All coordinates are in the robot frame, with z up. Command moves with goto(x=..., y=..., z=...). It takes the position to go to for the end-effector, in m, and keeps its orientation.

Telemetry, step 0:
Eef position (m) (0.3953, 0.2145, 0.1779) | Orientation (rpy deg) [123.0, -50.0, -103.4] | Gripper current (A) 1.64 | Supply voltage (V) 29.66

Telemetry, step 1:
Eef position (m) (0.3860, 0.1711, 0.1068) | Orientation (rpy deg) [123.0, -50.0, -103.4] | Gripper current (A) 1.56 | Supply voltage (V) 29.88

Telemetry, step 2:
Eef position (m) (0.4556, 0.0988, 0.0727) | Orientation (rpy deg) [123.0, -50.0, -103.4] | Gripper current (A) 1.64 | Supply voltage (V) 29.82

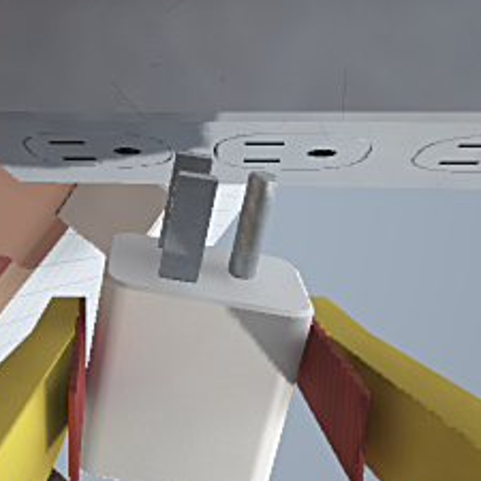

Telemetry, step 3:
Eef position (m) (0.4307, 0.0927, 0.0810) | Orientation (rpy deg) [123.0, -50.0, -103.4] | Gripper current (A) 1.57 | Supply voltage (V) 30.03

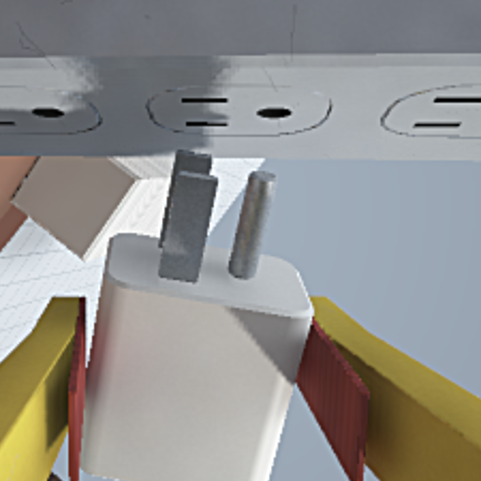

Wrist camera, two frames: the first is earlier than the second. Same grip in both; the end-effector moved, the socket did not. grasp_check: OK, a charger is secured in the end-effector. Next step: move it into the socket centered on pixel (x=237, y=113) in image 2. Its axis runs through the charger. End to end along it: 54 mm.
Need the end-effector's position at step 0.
(0.3953, 0.2145, 0.1779)
